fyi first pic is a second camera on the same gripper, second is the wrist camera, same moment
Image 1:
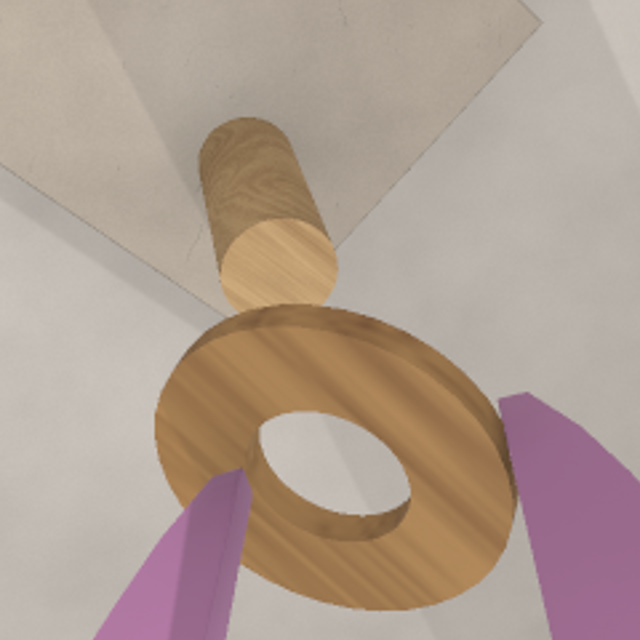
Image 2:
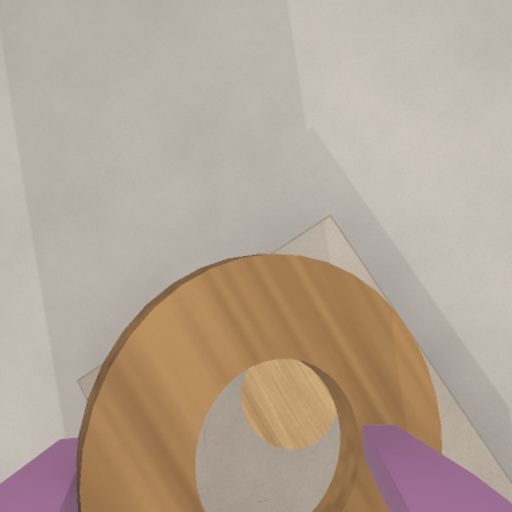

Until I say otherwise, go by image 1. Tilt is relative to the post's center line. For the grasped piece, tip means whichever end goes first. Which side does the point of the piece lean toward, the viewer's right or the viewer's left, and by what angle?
The viewer's right, 29°

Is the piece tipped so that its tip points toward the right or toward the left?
Its tip points toward the right.

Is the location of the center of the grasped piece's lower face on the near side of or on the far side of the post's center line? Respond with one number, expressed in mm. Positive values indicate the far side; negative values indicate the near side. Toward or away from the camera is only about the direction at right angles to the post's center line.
6

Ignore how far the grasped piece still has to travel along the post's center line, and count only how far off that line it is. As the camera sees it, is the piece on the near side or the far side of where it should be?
the far side
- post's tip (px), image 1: (279, 272)
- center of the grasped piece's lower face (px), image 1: (338, 453)
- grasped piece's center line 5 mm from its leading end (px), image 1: (329, 474)
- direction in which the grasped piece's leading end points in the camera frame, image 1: [0.28, -0.50, 0.82]
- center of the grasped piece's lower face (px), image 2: (265, 442)
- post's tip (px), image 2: (288, 397)
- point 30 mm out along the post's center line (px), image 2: (280, 433)
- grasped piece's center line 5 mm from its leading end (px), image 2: (279, 452)
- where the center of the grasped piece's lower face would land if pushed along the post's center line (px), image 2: (286, 373)
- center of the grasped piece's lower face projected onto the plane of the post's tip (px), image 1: (289, 295)

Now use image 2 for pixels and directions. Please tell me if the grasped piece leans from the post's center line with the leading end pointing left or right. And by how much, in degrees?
left, 29°

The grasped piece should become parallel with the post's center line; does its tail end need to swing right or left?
left
